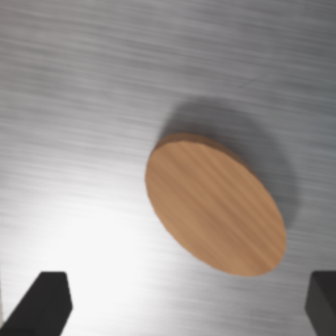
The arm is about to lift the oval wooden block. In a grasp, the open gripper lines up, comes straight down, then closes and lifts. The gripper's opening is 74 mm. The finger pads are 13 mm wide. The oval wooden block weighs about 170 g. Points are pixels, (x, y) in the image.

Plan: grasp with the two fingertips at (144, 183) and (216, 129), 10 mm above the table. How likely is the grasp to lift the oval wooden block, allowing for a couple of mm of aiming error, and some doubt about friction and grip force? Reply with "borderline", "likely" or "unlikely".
borderline
